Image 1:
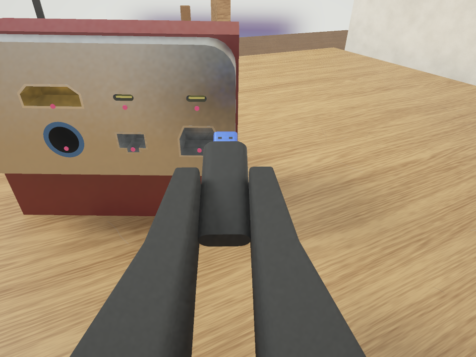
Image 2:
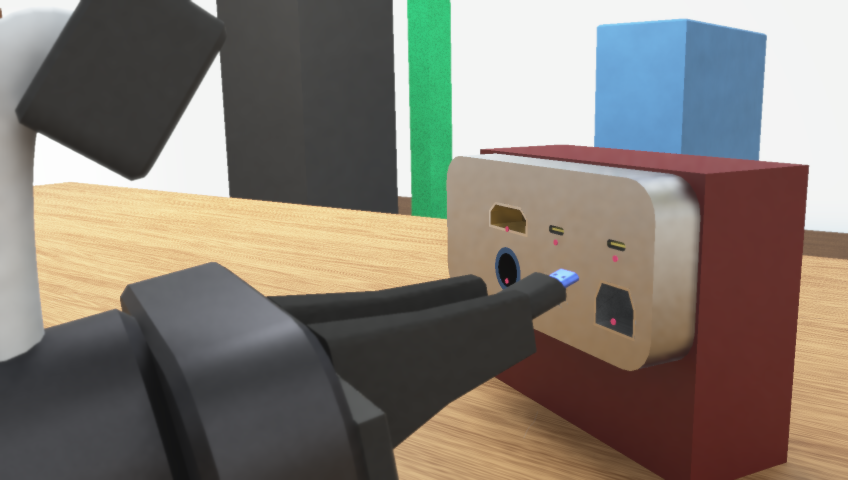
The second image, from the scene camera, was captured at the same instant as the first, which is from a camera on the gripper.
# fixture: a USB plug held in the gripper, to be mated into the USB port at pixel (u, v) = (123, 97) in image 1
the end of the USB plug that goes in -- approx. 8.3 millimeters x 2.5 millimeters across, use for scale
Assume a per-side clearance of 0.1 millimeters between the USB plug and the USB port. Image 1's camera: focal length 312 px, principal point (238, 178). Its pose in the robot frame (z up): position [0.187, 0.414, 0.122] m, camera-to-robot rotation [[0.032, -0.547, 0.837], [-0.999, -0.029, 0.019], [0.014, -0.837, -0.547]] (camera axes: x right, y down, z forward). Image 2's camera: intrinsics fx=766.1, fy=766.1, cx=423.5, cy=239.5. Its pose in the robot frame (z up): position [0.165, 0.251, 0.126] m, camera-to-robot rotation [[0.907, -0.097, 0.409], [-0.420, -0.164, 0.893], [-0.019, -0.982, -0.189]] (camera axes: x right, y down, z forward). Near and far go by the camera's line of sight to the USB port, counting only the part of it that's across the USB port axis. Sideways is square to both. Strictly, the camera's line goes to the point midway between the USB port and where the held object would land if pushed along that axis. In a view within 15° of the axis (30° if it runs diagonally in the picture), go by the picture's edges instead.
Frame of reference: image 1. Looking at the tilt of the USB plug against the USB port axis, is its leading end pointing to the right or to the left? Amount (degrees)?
Left, 10°
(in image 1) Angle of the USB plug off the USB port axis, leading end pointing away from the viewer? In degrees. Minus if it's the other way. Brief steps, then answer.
Leading end at (225, 133)
30 mm back along its center line: (224, 206)
If it were straight, that would be at (221, 181)
The difference has a component of 24.7 px away from the viewer
At about 3.03 px/mm, that's 24.7 / 3.03 = 8.2 mm
Its tail end leans asin(8.2 / 30) = 16° that way, so its leading end points toward the viewer
Answer: -16
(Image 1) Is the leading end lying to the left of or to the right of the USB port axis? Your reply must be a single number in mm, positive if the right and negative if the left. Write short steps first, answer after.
Leading end at (225, 133), USB port at (123, 97)
Gap along the axis ≈ 27.2 mm
Pushed straight in, it lands at (227, 106)
Its miss has a component of 97.6 px to the right
Scale that way ≈ 2.48 px/mm
Offset = 97.6 / 2.48 = 39.4 mm
Answer: 39.4
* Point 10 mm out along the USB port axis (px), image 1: (115, 106)
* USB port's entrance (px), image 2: (556, 230)
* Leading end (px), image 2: (569, 274)
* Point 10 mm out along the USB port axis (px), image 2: (531, 233)
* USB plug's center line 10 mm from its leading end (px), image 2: (541, 290)
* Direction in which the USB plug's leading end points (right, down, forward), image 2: [0.83, -0.42, 0.37]
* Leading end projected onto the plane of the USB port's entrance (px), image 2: (645, 263)
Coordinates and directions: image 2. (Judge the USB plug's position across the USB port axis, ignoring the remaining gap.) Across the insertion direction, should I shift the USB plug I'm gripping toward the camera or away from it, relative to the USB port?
I should shift it away from the camera.
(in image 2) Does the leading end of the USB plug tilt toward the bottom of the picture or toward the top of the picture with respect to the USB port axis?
Up
